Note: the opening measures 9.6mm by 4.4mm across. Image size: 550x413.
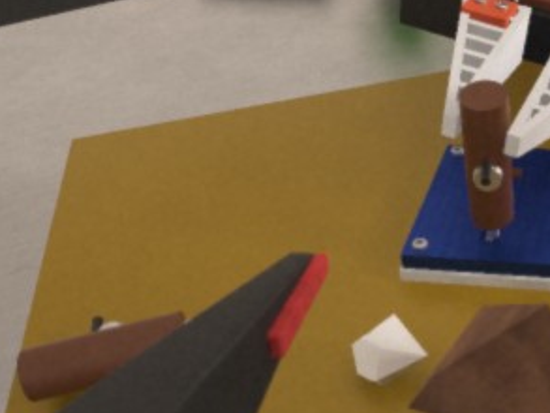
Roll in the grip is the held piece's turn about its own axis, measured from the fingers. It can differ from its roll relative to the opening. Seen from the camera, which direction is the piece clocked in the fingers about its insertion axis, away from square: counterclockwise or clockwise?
counterclockwise
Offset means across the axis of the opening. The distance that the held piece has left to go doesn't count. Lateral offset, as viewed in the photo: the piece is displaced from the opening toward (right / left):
Right
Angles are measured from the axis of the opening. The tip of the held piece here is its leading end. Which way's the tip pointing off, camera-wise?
Away from the camera.
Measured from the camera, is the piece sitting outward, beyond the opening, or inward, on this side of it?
Inward
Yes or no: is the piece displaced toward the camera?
Yes
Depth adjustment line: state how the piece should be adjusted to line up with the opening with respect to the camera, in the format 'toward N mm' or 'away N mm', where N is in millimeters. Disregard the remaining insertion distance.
away 1.7 mm
